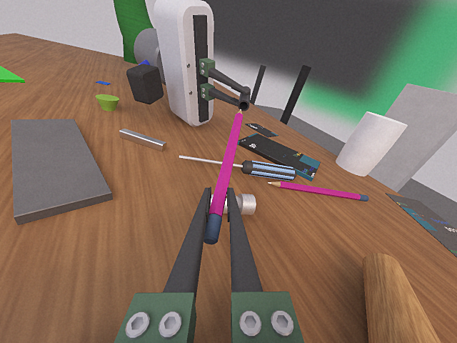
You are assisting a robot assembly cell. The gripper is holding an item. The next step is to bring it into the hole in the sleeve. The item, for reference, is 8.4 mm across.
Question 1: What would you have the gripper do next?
Shift the item 2.3 mm right and 0.9 mm farther from the camera. Then push it straight in.
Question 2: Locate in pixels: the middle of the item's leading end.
(240, 109)
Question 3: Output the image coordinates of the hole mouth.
(243, 105)
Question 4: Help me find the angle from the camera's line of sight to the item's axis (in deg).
27 degrees
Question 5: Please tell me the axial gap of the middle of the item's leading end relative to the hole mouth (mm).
11.5 mm
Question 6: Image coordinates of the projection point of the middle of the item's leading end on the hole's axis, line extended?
(242, 110)
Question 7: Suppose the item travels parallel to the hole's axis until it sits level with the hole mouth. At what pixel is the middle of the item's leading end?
(241, 104)
